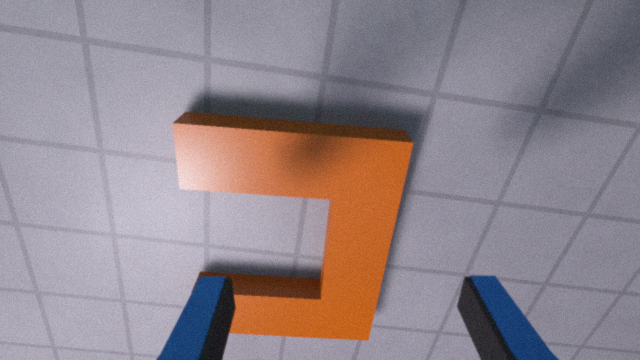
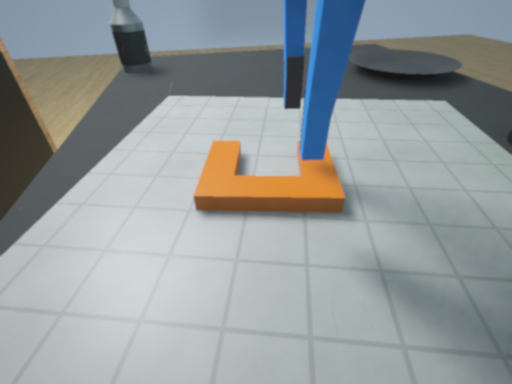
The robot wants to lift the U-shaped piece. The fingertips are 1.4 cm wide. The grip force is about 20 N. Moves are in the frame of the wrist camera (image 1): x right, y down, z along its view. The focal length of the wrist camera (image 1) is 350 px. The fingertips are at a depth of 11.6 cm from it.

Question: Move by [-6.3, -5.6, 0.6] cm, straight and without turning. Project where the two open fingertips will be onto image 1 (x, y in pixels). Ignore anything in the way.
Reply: [56, 126] and [272, 126]

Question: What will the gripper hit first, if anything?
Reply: Nothing

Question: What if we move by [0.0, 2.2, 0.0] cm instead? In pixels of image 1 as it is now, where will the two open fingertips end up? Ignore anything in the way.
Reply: [233, 359] and [460, 358]

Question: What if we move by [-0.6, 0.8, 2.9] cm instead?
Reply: [236, 288] and [416, 287]

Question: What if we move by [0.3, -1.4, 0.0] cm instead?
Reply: [241, 250] and [468, 249]

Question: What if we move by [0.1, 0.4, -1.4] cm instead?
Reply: [226, 319] and [482, 318]

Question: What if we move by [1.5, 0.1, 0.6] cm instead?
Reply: [280, 288] and [495, 287]

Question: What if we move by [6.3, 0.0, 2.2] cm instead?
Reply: [407, 274] and [597, 273]

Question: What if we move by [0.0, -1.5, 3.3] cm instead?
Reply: [253, 231] and [428, 230]
